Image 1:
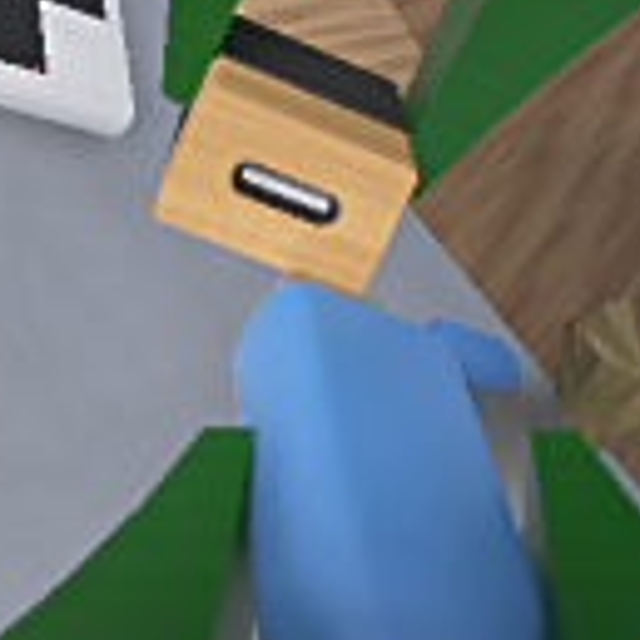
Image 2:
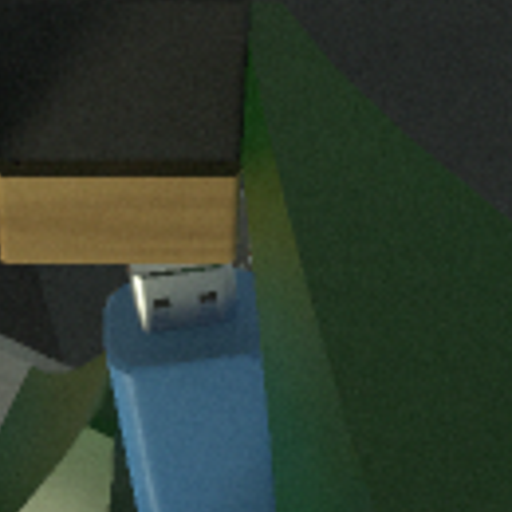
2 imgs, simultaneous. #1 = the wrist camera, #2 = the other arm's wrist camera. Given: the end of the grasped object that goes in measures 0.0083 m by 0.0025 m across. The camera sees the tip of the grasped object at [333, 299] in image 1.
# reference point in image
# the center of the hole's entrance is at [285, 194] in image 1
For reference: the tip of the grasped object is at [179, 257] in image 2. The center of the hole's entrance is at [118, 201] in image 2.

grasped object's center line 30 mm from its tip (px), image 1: [403, 619]
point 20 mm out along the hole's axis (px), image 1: [280, 316]
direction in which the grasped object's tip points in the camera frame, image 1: [-0.15, -0.32, 0.93]
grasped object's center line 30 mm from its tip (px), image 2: [212, 484]
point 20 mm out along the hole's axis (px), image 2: [118, 385]
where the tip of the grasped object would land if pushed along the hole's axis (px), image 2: [181, 174]
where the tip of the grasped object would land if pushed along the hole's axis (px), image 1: [331, 248]
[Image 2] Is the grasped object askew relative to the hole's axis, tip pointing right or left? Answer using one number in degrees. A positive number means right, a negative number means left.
-7.1
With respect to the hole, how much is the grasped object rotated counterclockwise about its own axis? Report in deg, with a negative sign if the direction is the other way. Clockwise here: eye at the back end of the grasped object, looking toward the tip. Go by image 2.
-2.7
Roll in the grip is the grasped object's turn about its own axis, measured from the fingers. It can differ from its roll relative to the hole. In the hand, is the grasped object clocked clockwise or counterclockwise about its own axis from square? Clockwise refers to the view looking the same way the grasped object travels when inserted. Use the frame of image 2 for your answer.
clockwise
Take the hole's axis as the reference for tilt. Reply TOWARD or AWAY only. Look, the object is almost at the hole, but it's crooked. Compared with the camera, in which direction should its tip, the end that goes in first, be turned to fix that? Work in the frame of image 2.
AWAY
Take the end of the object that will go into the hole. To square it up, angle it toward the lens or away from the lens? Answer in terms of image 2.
Away from the lens
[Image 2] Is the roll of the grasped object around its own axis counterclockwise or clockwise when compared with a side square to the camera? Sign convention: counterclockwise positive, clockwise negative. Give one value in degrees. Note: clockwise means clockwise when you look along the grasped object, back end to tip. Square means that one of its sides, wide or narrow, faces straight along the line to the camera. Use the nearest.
2.0
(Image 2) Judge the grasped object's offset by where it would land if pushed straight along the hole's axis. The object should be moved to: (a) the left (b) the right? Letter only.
a
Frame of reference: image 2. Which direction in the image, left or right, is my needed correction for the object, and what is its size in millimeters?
Left, 4.7 mm
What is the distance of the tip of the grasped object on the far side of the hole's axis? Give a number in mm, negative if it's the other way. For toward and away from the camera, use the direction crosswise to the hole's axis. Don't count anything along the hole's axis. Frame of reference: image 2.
2.7
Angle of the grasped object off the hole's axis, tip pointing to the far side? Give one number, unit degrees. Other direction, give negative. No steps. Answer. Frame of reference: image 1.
-5.3
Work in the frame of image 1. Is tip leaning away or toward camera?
toward
